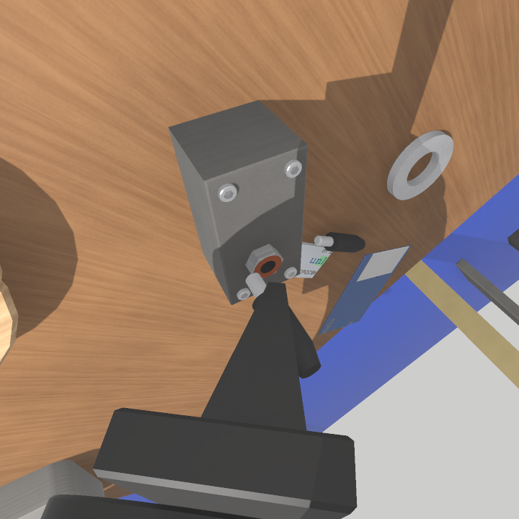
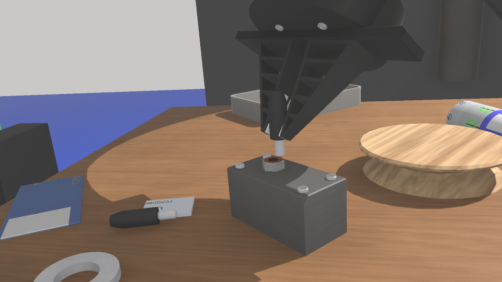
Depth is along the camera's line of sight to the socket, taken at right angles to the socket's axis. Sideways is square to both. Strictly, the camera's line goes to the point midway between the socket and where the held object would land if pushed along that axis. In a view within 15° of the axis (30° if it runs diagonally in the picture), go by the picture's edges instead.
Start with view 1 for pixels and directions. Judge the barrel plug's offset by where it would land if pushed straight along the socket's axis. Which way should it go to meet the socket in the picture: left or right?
Right
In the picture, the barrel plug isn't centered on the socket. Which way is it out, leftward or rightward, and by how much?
Leftward, 7 mm
